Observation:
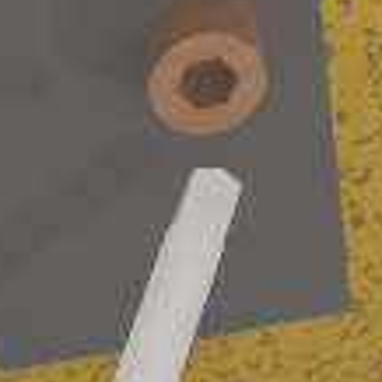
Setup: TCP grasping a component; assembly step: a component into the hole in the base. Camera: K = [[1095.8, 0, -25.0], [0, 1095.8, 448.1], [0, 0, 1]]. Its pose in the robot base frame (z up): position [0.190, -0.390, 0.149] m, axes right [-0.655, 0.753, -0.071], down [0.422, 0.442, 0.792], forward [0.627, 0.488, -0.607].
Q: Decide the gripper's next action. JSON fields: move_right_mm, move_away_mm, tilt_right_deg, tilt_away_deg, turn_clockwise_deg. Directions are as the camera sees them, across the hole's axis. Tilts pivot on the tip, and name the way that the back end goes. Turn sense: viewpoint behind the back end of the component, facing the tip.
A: {"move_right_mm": 0.1, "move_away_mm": -9.3, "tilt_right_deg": 20, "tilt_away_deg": -11, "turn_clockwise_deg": 0}
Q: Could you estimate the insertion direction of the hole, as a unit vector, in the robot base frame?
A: [0.00, 0.00, -1.00]
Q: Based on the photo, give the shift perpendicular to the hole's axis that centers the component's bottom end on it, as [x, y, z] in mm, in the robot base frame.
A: [-5.4, -7.5, 0.0]
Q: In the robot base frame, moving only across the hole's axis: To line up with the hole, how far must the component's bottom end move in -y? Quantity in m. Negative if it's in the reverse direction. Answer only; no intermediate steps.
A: 0.008
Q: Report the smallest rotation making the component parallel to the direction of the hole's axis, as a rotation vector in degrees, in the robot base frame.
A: [-3, -22, 0]
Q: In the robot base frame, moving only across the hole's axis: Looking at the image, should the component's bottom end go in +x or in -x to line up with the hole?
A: -x
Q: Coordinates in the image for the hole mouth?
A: (207, 86)
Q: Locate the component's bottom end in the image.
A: (215, 181)
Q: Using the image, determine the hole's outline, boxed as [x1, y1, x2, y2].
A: [177, 60, 237, 110]
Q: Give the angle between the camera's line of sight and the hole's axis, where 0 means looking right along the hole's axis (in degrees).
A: 35°
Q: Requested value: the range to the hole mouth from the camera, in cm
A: 16.6 cm
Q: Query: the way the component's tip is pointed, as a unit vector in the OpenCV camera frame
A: [0.35, -0.87, 0.35]
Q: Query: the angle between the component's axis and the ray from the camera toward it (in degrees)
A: 53°
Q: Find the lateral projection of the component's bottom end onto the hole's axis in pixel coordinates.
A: (211, 127)
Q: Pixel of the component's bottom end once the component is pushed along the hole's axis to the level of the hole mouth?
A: (211, 140)
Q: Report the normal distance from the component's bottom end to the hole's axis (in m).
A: 0.009 m
